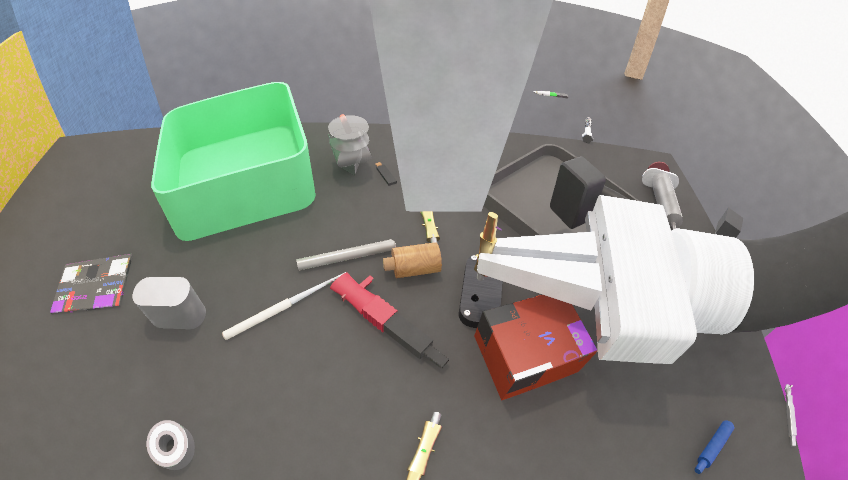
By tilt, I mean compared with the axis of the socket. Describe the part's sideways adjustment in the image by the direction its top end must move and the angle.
Right, 3°
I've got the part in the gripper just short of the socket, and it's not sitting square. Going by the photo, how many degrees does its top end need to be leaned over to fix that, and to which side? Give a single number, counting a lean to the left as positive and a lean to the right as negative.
-3°
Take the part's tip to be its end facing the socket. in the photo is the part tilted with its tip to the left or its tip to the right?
right
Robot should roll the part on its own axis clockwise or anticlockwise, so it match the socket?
anticlockwise
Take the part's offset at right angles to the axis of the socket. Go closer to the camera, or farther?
Closer.
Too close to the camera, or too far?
Too far.
